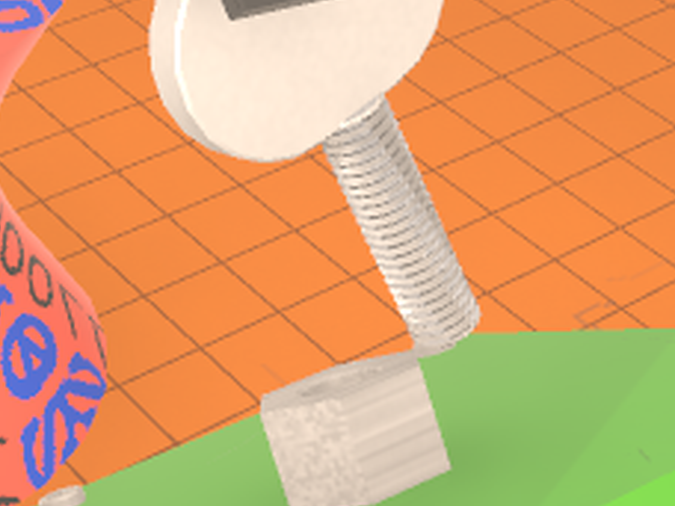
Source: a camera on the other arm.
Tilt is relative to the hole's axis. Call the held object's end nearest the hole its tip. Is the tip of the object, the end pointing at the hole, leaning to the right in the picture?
Yes
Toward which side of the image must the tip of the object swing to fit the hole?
Left
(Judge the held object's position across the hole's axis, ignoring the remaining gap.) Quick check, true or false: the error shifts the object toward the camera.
False
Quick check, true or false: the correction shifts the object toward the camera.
True
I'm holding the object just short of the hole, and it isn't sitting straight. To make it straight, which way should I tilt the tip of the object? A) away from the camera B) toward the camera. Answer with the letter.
B
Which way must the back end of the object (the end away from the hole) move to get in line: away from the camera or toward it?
Away from the camera
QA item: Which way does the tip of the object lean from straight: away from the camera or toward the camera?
The tip leans 23.3° away from the camera.
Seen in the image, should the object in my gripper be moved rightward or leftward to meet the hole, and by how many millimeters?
Leftward, 9.4 mm
